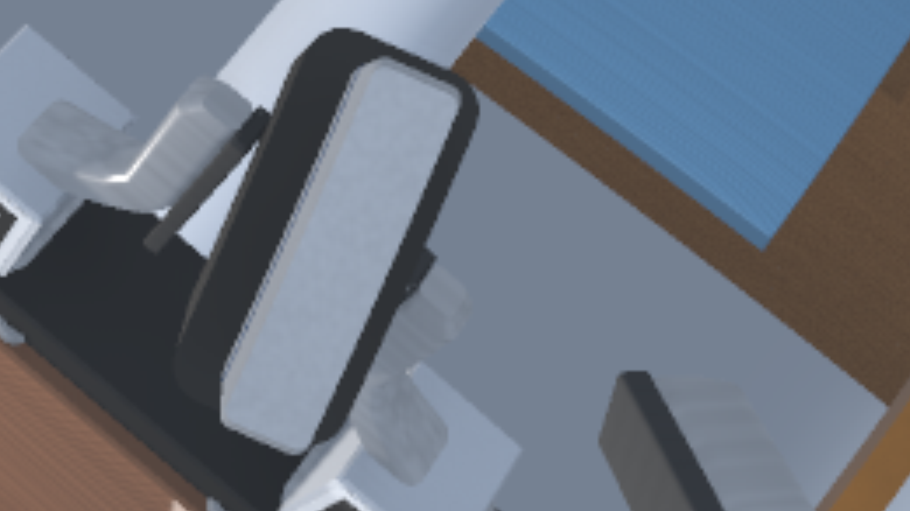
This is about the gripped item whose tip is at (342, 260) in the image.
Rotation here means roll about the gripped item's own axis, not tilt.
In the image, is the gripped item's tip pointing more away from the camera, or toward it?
Toward
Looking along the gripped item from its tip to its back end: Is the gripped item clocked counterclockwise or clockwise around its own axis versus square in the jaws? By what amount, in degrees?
17° counterclockwise
